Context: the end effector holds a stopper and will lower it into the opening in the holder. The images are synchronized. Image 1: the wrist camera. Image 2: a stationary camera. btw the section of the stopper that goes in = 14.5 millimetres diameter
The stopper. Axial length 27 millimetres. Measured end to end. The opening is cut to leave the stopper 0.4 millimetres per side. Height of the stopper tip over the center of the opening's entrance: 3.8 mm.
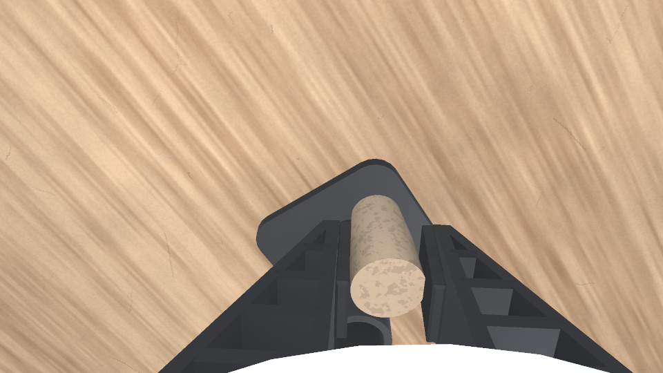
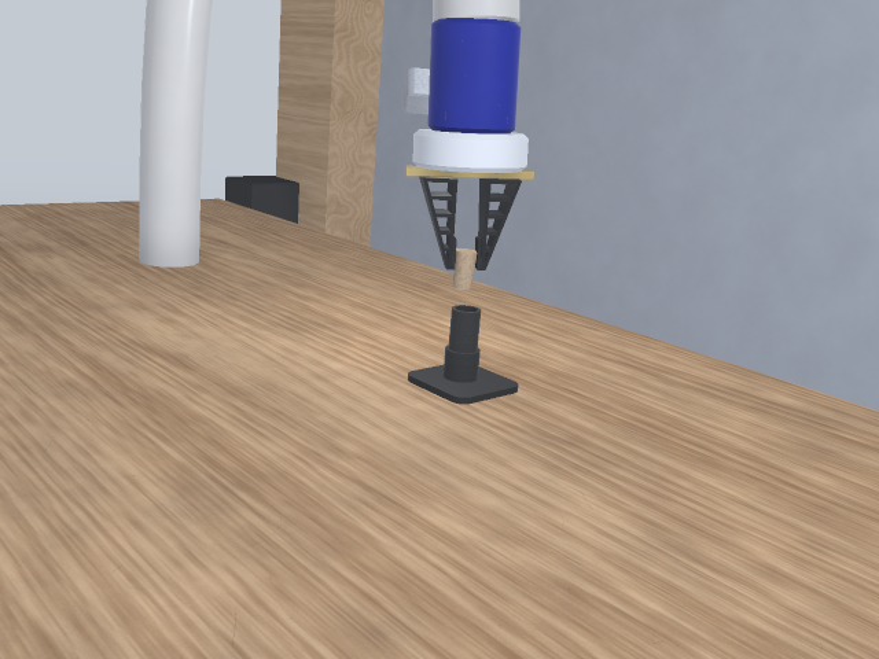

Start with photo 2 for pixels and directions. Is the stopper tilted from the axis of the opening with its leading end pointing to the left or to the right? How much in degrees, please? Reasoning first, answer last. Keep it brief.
Leading end at (461, 287)
20 mm back along its center line: (465, 260)
If it were straight, that would be at (464, 259)
The difference has a component of 1.3 px to the right
At about 1.43 px/mm, that's 1.3 / 1.43 = 0.9 mm
Its back end leans asin(0.9 / 20) = 3° that way, so its leading end points to the left
Answer: left, 3°
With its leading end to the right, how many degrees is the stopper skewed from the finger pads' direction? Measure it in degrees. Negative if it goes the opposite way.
-4
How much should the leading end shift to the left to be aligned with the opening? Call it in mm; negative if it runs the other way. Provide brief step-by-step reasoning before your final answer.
Leading end at (461, 287), opening at (466, 308)
Gap along the axis ≈ 3.8 mm
Pushed straight in, it lands at (461, 292)
Its miss has a component of 6.8 px to the left
Scale that way ≈ 1.47 px/mm
Offset = 6.8 / 1.47 = 4.6 mm
Answer: -4.6
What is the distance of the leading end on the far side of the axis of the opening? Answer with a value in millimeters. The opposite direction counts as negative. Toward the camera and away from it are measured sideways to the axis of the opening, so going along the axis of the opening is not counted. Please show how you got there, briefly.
Photo 2: leading end at (461, 287), opening at (466, 308)
Photo 1: leading end at (375, 216), opening at (358, 342)
Let g be the gap along the axis, d the offset away from photo 2's camera, and s the offset to the right in photo 2
s ≈ -4.6 mm
In photo 2 it looks 14.5 mm out along the axis: 0.97 g + 0.25 d = 14.5
In photo 1 it looks -29.1 mm out along the axis: 0.69 g - 0.7 d + 0.16 s = -29.1
Solving: g = 3.6 mm, d = 44.1 mm
Answer: 44.1
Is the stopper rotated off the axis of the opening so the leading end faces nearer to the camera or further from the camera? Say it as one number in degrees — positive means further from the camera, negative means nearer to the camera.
1
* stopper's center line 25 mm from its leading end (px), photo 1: (387, 283)
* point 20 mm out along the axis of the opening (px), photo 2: (469, 279)
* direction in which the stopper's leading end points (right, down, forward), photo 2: [-0.12, 0.95, 0.30]
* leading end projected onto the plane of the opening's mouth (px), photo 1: (375, 208)
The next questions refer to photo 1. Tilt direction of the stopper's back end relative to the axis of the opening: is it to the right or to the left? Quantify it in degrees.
right, 2°
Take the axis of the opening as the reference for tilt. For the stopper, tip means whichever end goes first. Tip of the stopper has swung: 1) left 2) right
1
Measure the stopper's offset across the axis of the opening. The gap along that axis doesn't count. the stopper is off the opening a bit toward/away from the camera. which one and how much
toward, 43.8 mm
